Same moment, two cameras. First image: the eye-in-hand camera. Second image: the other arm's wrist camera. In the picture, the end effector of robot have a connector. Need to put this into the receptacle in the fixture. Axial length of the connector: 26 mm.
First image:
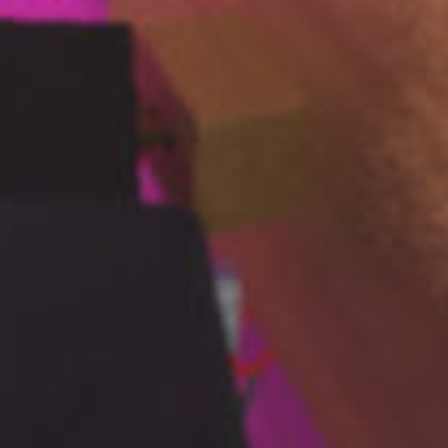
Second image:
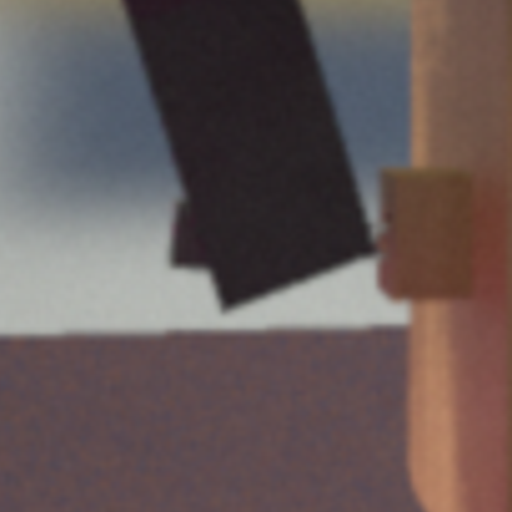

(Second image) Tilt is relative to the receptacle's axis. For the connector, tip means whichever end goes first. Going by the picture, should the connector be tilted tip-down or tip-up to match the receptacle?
tip-up
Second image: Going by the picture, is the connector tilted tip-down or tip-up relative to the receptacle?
tip-down
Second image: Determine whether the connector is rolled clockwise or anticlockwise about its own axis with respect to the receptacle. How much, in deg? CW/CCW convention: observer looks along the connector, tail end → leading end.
Hard to tell from this view: probably between 17.0° clockwise and 15.0° anticlockwise. A closer look or another angle would help.
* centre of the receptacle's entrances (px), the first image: (161, 128)
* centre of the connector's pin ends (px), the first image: (153, 122)
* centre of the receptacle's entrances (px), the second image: (386, 233)
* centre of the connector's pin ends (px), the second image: (383, 241)
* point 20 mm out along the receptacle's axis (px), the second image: (224, 239)
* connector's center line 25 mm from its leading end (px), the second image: (179, 232)
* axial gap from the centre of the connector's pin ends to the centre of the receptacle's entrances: 0.3 mm
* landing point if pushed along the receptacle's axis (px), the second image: (386, 241)
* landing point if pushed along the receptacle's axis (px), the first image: (156, 121)
